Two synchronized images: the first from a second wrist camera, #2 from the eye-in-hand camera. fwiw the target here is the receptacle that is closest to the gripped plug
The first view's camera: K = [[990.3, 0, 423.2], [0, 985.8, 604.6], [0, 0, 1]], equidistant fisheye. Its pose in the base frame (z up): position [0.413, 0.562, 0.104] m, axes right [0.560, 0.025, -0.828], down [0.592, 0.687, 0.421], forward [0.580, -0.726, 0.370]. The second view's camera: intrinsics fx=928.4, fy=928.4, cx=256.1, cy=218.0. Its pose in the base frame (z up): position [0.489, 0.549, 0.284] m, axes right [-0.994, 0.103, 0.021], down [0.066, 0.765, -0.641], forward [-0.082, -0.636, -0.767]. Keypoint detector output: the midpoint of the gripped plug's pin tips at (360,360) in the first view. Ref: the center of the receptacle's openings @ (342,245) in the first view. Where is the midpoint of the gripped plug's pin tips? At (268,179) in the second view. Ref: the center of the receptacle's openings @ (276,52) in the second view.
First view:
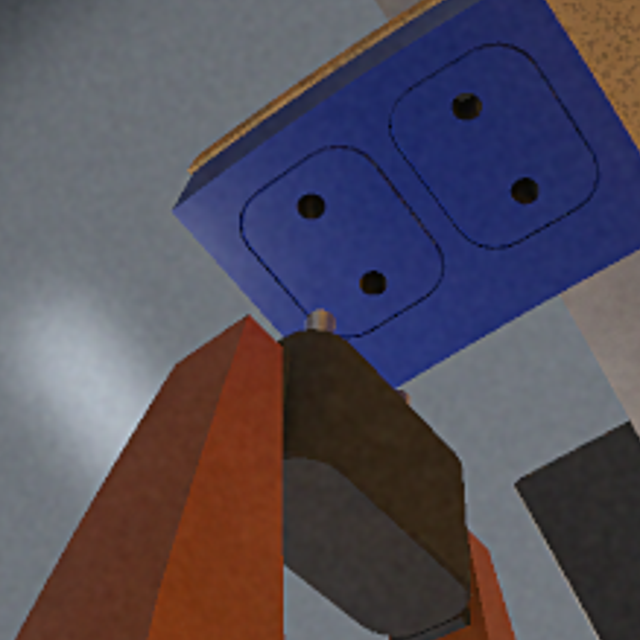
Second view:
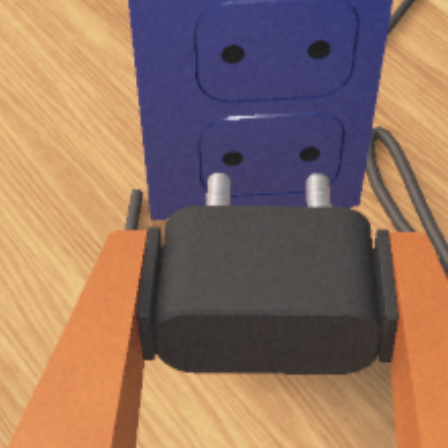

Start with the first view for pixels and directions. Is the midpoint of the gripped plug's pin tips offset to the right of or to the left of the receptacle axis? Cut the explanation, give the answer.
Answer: Right
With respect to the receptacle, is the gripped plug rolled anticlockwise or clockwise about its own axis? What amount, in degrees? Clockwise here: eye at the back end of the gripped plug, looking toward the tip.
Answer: Anticlockwise, 1 degree
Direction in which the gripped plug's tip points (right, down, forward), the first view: [-0.02, -0.79, 0.62]
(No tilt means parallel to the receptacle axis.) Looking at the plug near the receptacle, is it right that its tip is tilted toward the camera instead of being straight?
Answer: Yes
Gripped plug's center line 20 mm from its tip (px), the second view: (267,255)
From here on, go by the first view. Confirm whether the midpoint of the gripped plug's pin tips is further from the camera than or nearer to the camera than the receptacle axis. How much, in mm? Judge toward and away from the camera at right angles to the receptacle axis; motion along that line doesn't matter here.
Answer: Further, 3.7 mm
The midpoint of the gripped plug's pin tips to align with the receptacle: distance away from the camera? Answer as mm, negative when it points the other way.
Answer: -3.7
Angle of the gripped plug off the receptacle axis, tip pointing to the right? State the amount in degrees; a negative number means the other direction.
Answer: -1
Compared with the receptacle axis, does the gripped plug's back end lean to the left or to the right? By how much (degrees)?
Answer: Right, 1 degree
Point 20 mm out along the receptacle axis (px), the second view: (287,115)
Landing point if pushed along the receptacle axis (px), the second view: (250,57)
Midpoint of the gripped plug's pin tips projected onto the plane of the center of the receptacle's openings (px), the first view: (366,265)
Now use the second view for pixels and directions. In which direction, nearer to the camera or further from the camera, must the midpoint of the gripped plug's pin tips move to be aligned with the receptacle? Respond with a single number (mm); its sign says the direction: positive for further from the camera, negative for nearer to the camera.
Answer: -0.2
